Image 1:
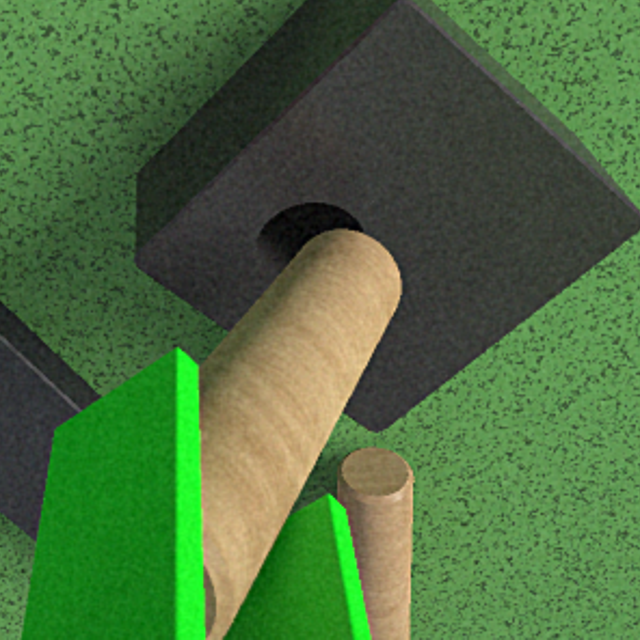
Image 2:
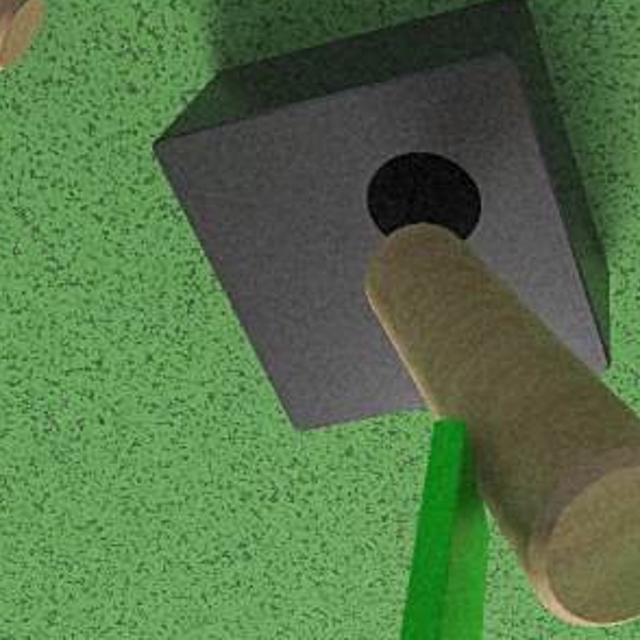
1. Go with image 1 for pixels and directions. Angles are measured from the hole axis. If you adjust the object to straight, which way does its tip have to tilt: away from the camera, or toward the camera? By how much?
Toward the camera, 19 degrees

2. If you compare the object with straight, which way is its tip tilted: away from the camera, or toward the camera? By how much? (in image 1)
Away from the camera, 19 degrees

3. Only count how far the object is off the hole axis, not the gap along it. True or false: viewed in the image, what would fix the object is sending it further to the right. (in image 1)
False

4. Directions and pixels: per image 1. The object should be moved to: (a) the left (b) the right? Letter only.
a

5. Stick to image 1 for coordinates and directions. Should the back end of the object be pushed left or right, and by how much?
Right, 20°

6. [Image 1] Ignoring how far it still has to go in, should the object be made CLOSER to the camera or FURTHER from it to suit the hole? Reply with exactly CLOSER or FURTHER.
FURTHER
